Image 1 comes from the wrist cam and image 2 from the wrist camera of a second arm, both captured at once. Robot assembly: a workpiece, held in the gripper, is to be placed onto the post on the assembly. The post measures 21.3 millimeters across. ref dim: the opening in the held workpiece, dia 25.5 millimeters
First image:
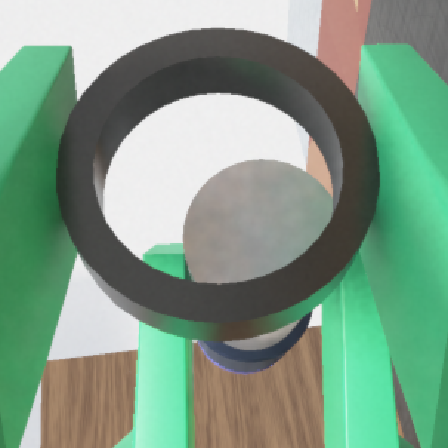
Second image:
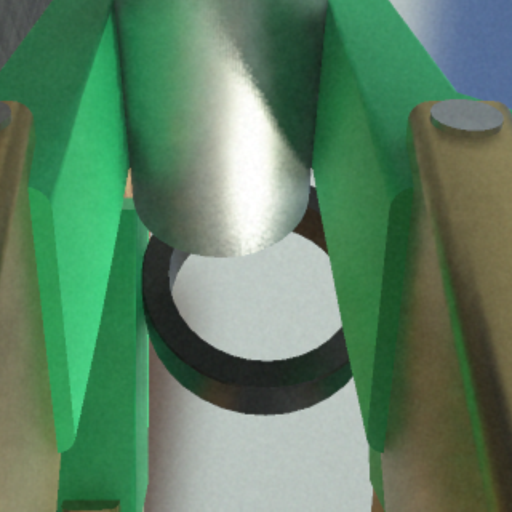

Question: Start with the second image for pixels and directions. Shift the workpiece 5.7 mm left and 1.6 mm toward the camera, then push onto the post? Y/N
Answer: No. Swing the workpiece's rear end 8 degrees toward the camera, pivoting on its leading end. Then make that move, and guide it straight on.
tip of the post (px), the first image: (263, 236)
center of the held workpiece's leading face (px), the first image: (218, 193)
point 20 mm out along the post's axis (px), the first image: (271, 198)
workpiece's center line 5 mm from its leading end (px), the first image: (218, 175)
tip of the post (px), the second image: (220, 188)
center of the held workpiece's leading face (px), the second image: (263, 272)
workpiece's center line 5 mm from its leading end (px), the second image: (261, 290)
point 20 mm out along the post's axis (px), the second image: (220, 291)
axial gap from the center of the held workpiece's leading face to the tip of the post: 17.5 mm
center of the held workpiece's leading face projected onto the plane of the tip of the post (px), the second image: (267, 181)
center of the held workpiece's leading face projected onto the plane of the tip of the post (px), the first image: (219, 227)
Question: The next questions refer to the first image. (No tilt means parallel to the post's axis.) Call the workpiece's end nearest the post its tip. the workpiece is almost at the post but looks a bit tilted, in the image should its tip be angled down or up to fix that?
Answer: its tip should be angled up.
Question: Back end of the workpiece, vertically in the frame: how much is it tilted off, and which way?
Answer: 8°, up
